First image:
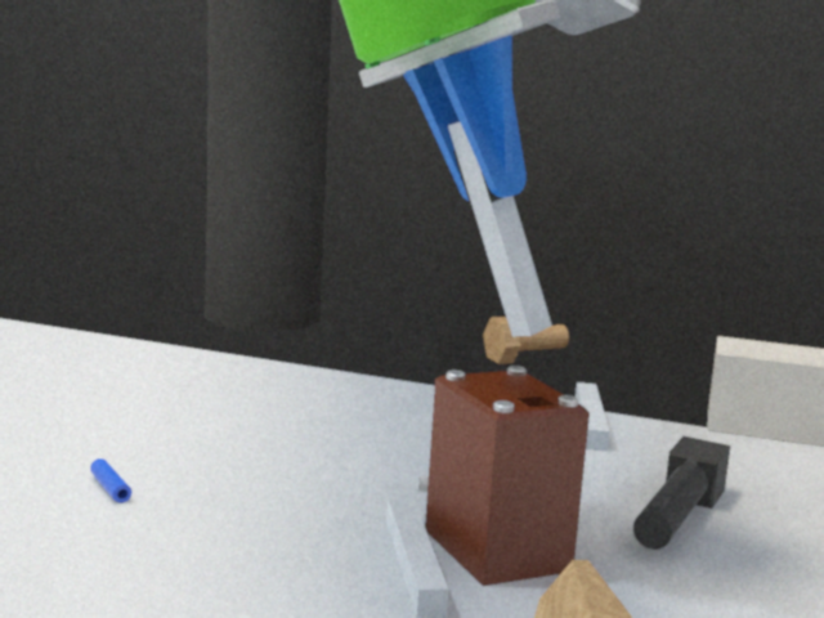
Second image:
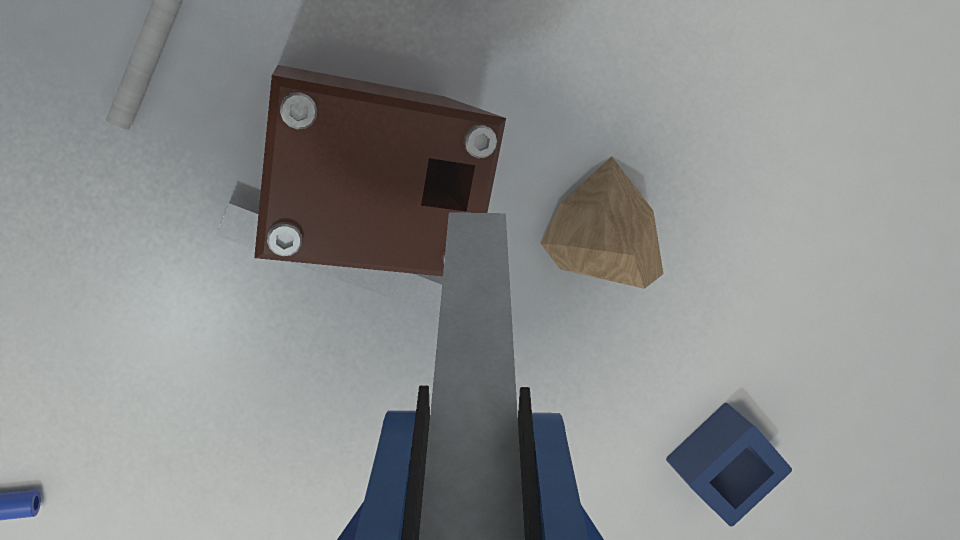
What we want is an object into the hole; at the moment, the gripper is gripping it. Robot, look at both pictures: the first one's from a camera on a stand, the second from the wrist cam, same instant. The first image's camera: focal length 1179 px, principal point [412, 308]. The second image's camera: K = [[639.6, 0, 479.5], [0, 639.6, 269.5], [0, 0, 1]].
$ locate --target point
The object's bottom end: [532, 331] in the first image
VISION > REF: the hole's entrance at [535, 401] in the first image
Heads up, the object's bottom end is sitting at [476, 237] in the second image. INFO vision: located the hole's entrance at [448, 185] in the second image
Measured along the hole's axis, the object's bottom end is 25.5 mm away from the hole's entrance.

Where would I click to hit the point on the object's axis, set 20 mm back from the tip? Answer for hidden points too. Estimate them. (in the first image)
[515, 275]

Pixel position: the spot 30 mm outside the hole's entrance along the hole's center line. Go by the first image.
[543, 317]

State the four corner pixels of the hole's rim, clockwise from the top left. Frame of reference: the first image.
[515, 398], [540, 396], [555, 405], [530, 407]

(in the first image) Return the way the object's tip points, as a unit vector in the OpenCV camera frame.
[0.30, 0.94, 0.16]

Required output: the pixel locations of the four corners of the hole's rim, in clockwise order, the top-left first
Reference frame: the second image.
[428, 158], [475, 165], [466, 211], [420, 205]

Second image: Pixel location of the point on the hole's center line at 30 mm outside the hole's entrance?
[487, 221]

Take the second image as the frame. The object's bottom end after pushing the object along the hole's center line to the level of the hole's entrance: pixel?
[445, 204]

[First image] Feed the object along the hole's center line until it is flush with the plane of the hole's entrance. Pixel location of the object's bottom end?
[525, 402]

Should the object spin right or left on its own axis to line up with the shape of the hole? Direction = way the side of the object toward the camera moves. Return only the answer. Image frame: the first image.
left

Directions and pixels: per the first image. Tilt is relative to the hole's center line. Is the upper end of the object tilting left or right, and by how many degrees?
Left, 21 degrees

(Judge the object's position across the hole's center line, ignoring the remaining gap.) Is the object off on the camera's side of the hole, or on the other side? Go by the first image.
the camera's side

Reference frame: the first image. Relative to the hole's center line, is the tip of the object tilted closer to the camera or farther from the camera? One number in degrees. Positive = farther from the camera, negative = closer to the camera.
-1

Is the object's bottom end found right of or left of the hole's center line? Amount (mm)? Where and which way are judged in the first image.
3.4 mm left

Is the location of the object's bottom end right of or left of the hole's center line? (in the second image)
left

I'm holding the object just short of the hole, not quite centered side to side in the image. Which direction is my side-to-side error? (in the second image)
Leftward.

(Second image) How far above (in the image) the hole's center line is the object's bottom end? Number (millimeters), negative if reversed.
-4.0

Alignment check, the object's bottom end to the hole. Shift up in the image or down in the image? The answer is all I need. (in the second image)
up
